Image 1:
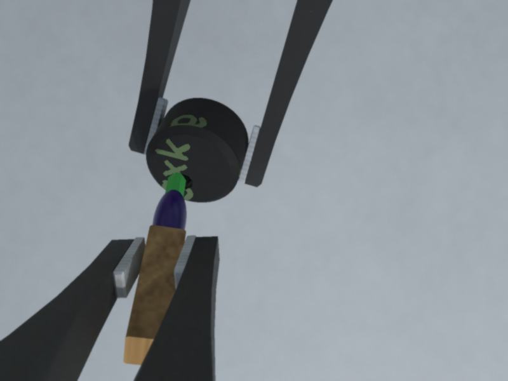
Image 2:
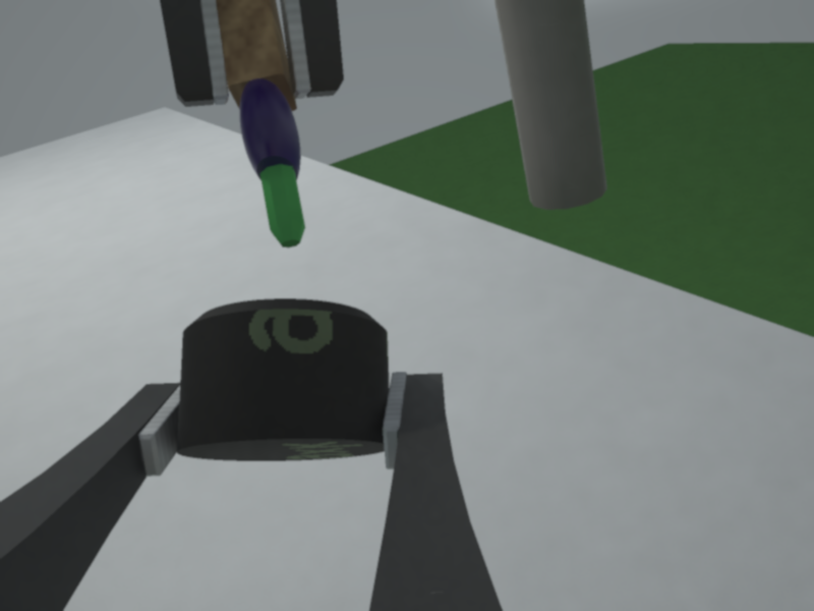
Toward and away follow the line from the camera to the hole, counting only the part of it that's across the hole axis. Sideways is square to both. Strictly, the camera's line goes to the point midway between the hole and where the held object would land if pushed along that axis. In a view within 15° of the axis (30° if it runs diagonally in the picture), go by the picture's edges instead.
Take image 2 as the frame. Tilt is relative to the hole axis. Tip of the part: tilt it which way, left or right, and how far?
10° to the left
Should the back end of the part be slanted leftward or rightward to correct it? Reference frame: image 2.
It should be slanted rightward.
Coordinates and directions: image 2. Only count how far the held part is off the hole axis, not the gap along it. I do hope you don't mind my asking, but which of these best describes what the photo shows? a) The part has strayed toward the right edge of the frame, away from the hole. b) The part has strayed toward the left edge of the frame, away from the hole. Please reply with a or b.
b
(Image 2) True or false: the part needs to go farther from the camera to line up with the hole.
True
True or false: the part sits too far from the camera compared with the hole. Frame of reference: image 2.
False
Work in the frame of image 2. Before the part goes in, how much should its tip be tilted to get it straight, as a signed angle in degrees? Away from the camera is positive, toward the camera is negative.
+2°
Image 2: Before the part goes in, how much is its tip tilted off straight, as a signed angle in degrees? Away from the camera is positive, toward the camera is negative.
-2°
